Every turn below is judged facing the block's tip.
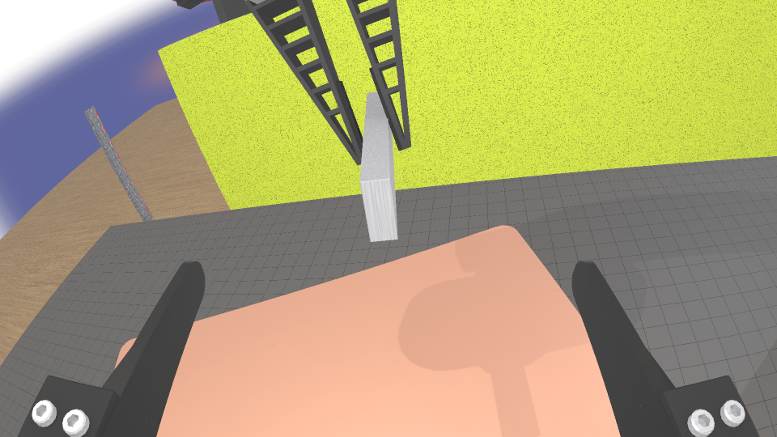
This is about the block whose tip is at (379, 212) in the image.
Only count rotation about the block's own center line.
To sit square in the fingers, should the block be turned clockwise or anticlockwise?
anticlockwise
